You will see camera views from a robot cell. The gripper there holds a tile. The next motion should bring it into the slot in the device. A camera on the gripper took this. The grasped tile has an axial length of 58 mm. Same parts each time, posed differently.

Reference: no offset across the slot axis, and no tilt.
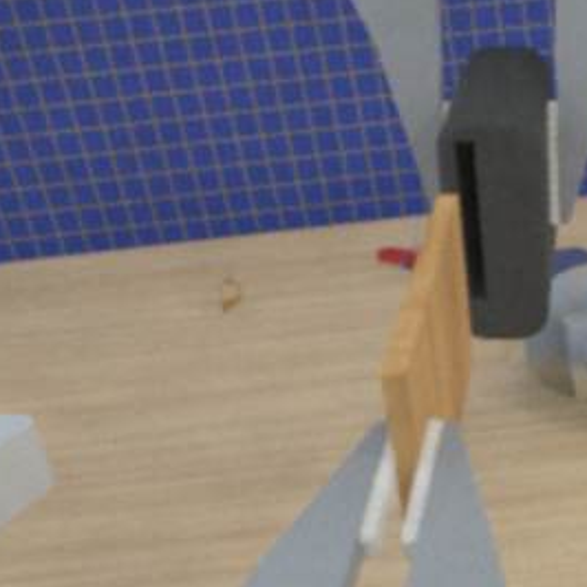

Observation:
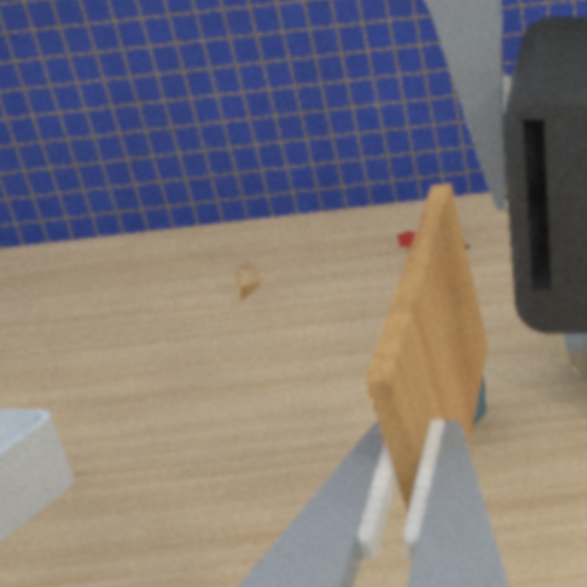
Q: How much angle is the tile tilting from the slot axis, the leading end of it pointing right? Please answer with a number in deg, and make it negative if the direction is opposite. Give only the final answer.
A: 1
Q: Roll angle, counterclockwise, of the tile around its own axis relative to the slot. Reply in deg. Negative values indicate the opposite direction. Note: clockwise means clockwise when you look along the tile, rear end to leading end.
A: 6
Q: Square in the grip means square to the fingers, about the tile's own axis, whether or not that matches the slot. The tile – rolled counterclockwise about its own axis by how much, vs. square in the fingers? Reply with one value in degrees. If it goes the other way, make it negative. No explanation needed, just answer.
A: 6
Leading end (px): (461, 270)
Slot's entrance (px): (537, 209)

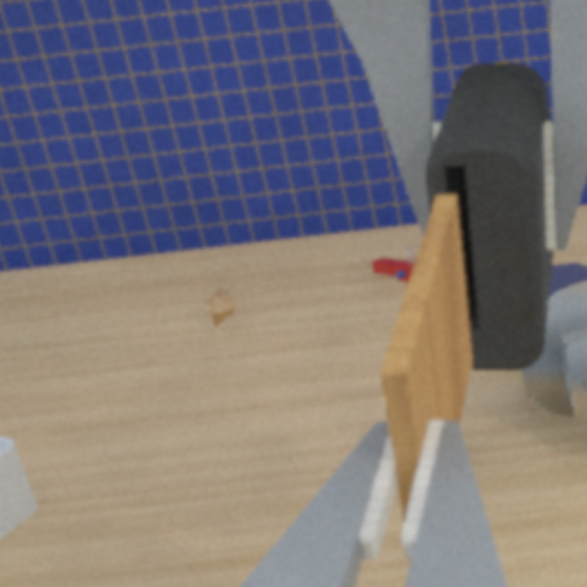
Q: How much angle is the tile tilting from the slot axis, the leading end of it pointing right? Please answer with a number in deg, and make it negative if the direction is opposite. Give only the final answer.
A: 0
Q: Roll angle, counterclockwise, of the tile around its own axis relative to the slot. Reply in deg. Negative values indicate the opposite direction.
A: 0
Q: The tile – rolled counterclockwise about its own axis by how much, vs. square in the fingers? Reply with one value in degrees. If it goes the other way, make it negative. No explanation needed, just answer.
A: 0
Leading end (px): (455, 281)
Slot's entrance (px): (462, 251)

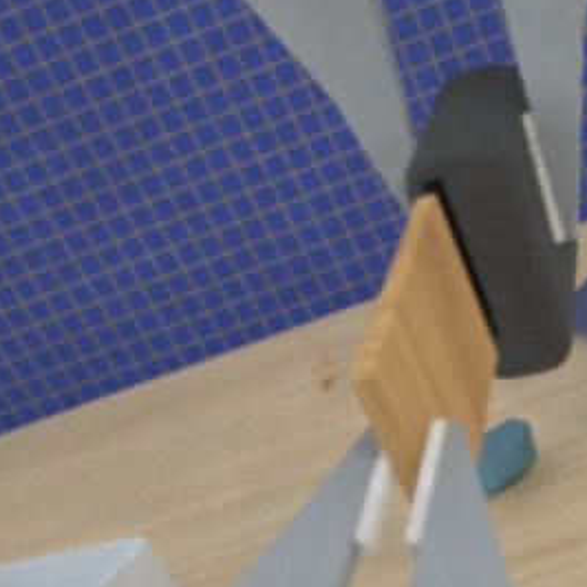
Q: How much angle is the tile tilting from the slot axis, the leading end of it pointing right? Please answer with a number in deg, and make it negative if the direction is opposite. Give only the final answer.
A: 0
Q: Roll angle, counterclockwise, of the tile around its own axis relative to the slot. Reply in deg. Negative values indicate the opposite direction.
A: 0
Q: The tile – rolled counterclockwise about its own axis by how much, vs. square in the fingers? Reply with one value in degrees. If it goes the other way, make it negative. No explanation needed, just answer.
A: 15
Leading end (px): (459, 280)
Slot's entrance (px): (463, 263)

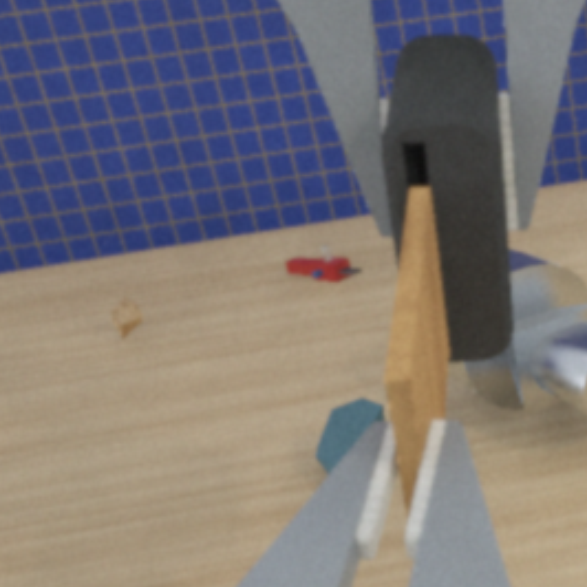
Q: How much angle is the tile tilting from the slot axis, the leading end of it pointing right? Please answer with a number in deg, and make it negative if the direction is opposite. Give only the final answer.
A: 1
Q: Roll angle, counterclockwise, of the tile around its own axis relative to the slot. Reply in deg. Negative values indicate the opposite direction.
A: 0
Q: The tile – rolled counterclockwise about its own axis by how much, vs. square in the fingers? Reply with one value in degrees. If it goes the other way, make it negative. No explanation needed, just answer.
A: 0
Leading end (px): (430, 273)
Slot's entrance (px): (424, 235)
